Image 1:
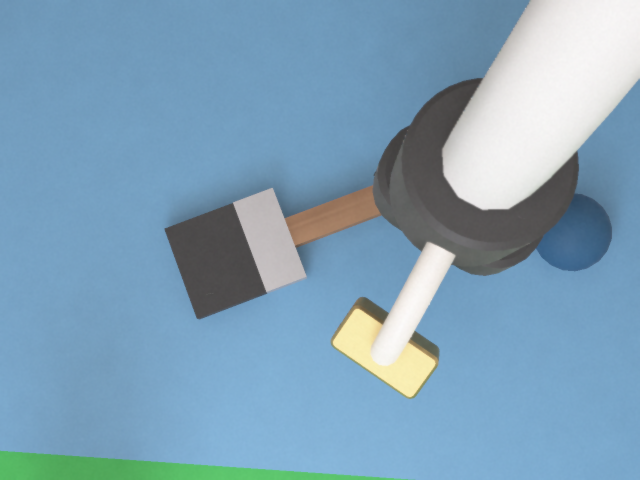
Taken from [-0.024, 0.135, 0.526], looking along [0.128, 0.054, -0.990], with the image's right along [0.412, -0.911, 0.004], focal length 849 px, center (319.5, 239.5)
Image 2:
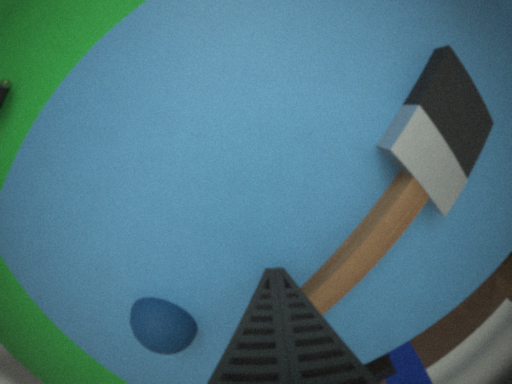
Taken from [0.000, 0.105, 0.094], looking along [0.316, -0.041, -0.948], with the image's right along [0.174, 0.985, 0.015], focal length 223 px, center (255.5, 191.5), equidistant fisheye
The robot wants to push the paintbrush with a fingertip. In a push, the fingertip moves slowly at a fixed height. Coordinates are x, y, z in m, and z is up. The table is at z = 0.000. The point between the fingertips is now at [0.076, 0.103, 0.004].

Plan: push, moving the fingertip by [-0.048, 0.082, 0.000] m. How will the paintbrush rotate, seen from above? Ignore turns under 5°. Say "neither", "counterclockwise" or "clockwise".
neither
